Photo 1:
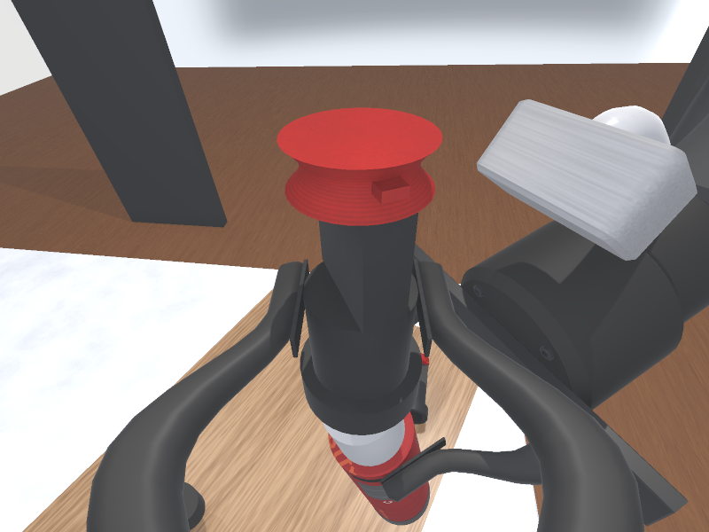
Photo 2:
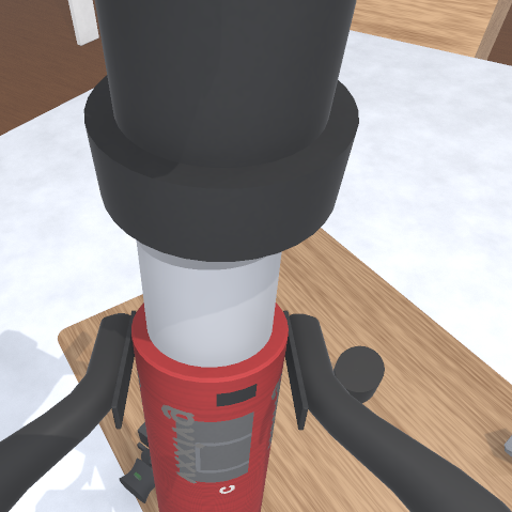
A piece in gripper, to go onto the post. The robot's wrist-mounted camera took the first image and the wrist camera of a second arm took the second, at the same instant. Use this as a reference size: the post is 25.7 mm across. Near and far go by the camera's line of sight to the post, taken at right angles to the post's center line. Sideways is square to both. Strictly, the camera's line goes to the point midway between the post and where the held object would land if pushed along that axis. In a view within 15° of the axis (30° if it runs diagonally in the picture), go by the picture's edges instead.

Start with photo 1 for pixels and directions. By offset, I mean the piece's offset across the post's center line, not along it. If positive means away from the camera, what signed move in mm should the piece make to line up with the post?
-1.7 mm

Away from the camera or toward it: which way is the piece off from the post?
away

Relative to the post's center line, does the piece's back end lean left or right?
Right

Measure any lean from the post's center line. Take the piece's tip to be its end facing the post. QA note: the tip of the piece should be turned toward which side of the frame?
Right

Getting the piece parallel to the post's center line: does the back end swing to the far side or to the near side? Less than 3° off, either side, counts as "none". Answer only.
none
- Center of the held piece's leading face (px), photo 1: (360,379)
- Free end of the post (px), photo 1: (358,404)
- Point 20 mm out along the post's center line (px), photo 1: (344,375)
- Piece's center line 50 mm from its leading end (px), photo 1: (360,252)
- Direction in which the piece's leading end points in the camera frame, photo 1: [0.01, 0.77, 0.64]
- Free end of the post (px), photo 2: (209,228)
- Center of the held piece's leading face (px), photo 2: (218,178)
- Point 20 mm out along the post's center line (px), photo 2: (209,104)
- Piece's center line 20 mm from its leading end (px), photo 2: (223,31)
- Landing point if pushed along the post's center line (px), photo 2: (217,240)
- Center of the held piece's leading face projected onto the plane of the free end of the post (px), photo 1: (367,394)

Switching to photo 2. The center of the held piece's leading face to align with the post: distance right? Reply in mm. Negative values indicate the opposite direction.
-1.4

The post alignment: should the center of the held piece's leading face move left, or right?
Left
